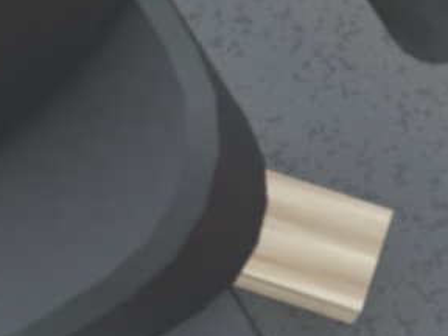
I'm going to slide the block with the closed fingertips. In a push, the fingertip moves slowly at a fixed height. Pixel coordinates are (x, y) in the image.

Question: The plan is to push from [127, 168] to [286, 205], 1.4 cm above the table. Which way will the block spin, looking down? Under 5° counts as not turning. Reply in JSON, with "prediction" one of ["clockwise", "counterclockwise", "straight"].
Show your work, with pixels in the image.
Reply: In the image, it goes mostly right.
The center of mass is at [294, 245].
The push's line passes above the center of mass.
Pushing right, above the center of mass, turns it clockwise.
Answer: {"prediction": "clockwise"}
